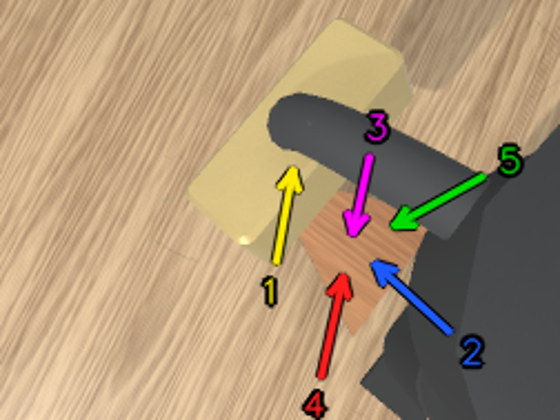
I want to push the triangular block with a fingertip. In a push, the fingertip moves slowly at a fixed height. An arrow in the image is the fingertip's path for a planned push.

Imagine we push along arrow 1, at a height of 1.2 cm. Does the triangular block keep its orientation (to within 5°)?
No.
